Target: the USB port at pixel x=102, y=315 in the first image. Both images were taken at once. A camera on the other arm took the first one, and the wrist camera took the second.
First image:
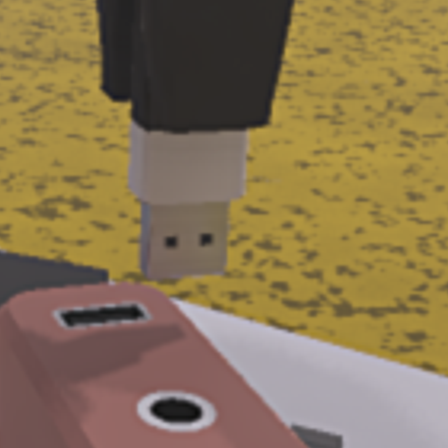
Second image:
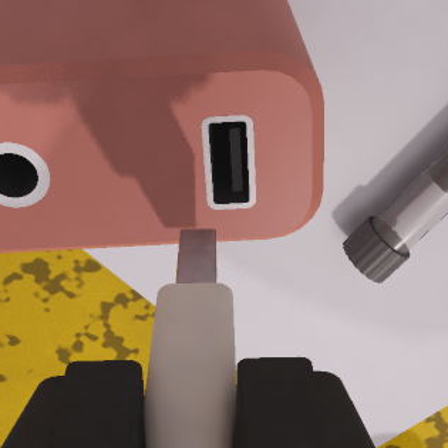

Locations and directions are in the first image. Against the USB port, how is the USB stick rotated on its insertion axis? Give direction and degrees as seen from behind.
Clockwise 2.5°

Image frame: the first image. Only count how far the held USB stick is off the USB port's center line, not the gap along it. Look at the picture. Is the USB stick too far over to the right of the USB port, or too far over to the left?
right

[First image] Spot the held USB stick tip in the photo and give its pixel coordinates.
(182, 271)

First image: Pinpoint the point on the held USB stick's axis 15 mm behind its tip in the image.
(186, 174)

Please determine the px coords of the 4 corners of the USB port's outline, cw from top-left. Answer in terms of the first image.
(57, 312), (136, 304), (147, 318), (67, 326)

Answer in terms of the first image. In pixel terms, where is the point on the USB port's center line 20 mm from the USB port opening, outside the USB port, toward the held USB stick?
(106, 187)

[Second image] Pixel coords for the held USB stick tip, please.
(199, 266)

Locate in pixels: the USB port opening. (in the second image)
(229, 163)

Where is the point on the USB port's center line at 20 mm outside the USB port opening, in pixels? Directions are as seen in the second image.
(233, 259)

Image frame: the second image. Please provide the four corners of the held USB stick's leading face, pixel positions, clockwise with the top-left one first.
(179, 228), (216, 227), (217, 302), (183, 303)

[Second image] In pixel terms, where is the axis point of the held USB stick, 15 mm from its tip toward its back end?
(196, 356)

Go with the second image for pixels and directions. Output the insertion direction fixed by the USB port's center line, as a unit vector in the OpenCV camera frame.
[-0.02, -0.42, 0.91]

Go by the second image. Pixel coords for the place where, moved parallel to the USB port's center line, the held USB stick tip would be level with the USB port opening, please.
(200, 230)

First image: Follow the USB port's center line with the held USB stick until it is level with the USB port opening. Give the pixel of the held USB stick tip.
(179, 321)
